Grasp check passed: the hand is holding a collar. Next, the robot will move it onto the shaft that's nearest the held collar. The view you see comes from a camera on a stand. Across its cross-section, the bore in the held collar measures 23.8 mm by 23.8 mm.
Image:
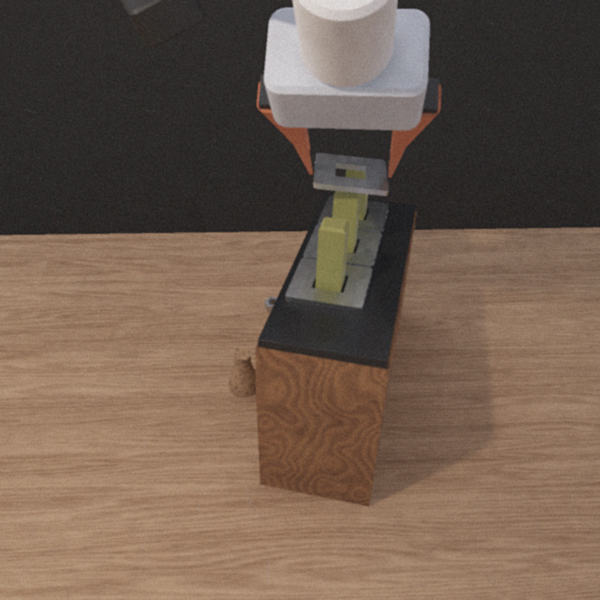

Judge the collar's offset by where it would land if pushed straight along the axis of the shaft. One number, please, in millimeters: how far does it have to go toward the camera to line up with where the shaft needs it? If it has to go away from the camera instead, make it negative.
+7.5 mm

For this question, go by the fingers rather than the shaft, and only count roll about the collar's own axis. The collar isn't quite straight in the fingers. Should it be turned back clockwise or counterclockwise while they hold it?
It should be turned back clockwise, 3.4 degrees.

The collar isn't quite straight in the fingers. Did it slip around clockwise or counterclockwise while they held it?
It slipped around counterclockwise, 3.4 degrees.

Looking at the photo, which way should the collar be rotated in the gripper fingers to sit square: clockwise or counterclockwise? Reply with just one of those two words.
clockwise

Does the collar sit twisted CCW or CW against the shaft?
It sits twisted 9.9° CCW.

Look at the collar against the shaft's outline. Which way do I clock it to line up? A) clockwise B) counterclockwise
A

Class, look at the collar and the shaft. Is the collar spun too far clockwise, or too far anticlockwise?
anticlockwise

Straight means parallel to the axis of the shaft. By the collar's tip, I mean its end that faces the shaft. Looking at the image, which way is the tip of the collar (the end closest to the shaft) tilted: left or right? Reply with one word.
left

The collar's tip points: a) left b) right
a
